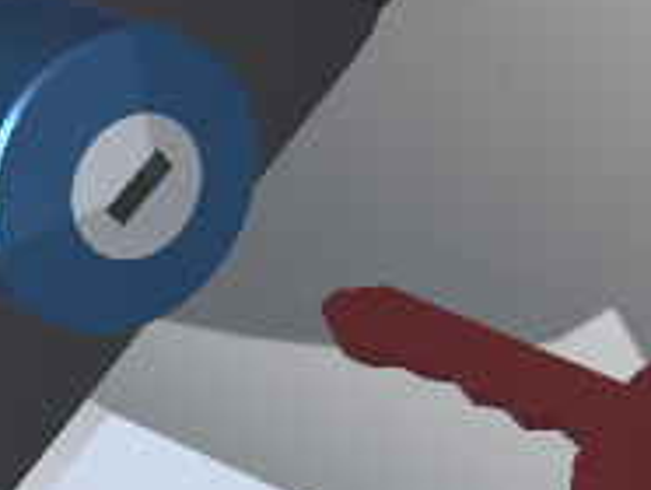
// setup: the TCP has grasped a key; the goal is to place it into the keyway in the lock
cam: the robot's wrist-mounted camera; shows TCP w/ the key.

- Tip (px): [330, 306]
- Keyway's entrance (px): [139, 187]
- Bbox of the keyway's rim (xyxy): [104, 147, 173, 227]
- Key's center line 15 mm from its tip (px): [501, 379]
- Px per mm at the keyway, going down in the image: 12.6
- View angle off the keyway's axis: 45°
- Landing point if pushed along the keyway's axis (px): [115, 215]
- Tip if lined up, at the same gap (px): [354, 276]

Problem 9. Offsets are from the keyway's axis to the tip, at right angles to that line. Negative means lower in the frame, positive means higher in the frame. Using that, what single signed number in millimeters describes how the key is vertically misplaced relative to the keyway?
-3 mm

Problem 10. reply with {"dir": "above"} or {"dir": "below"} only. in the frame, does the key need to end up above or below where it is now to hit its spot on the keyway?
{"dir": "above"}

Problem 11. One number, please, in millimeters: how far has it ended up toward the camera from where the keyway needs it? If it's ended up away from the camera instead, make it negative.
+1 mm

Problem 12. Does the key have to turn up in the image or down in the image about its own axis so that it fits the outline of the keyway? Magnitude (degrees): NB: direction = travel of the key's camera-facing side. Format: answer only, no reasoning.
15° down

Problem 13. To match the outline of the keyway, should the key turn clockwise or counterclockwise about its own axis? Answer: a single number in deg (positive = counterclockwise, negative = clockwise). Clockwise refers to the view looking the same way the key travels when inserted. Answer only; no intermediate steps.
15
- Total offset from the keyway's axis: 3 mm
